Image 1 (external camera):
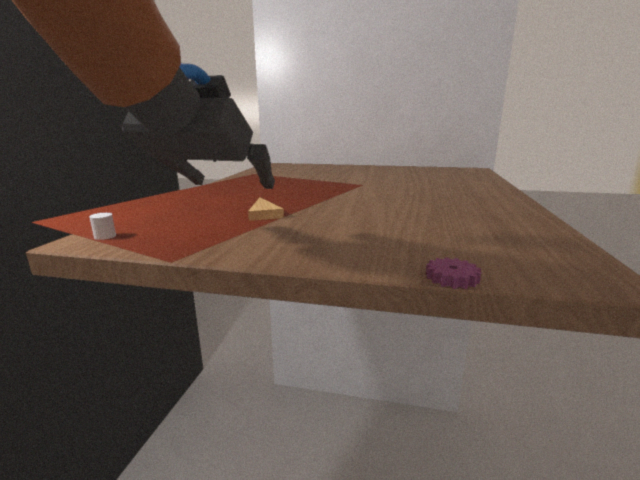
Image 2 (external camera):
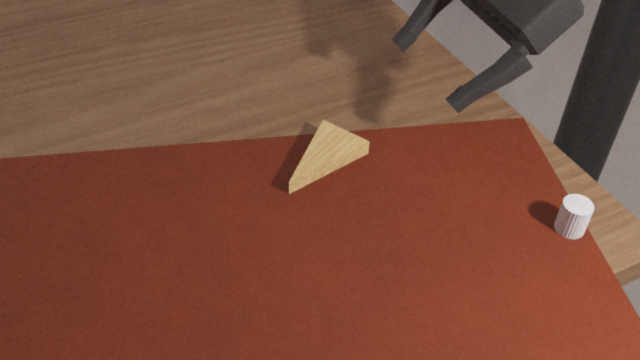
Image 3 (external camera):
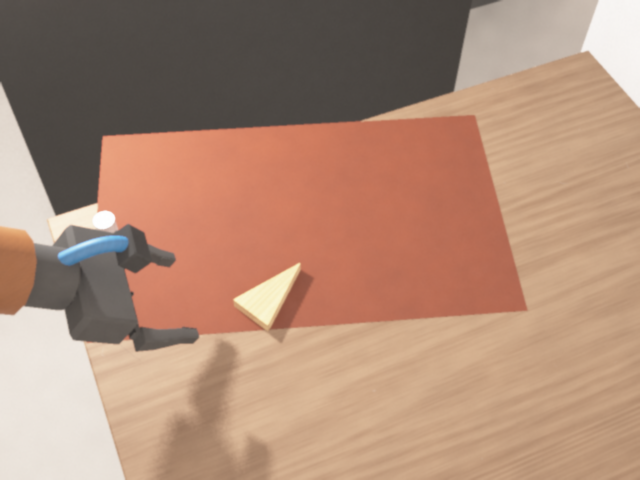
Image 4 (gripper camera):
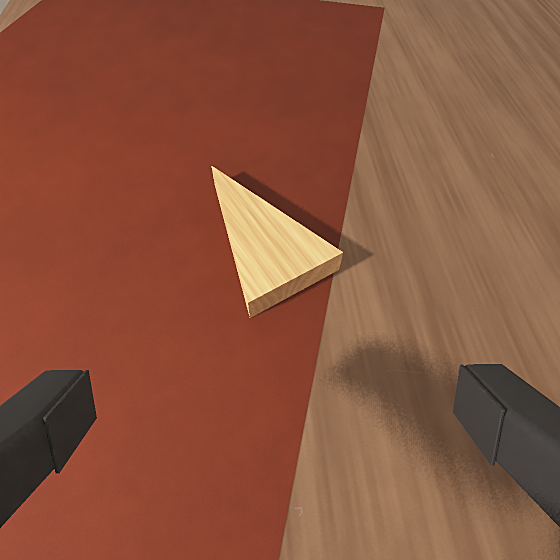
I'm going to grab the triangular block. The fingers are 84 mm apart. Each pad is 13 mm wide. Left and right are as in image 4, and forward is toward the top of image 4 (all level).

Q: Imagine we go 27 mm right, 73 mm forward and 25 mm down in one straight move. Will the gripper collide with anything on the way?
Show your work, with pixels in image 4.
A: Path of the gripper's tip: (276, 391) to (346, 223)
Height above the table: 64 mm to 39 mm
Nothing is in the way.
Answer: No
